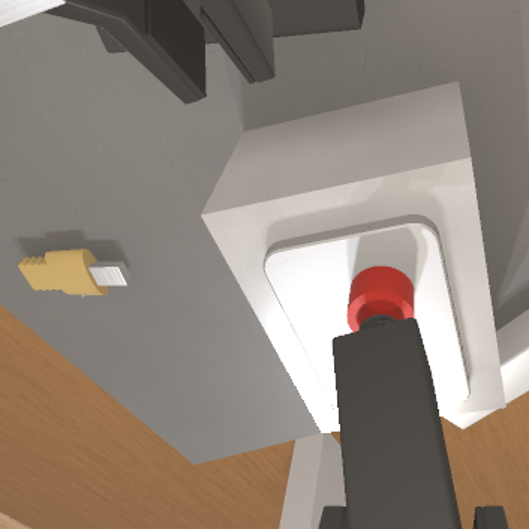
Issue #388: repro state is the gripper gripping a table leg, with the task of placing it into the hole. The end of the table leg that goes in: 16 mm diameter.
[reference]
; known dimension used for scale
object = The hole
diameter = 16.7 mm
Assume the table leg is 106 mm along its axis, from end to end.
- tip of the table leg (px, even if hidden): (379,330)
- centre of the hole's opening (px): (380,319)
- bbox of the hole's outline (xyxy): [357, 300, 403, 336]
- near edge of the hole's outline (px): (381,300)
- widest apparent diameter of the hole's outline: 46 px
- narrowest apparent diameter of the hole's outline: 35 px
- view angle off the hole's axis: 40 degrees
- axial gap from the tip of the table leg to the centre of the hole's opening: 6.3 mm
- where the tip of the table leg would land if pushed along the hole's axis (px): (380,319)

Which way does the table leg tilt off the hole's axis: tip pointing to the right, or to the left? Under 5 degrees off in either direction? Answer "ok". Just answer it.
left

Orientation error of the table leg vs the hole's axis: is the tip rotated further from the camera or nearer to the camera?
further

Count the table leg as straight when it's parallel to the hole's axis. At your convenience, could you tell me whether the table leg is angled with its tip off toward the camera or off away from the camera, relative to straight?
Away

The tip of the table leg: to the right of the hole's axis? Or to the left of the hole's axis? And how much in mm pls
0.0 mm
